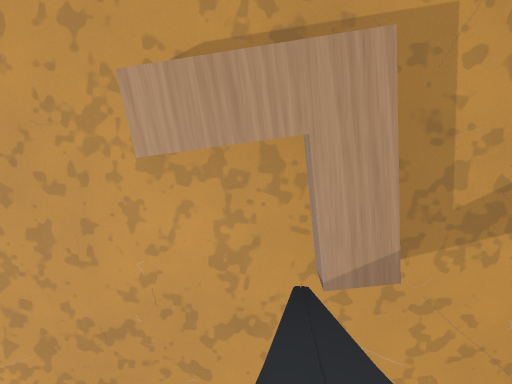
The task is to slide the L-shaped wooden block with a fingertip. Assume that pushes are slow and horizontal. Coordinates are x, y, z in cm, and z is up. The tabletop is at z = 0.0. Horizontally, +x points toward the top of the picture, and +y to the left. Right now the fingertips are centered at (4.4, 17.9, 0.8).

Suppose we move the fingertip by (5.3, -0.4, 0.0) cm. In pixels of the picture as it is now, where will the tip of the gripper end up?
(316, 167)

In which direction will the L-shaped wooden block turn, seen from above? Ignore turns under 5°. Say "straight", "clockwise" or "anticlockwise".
anticlockwise
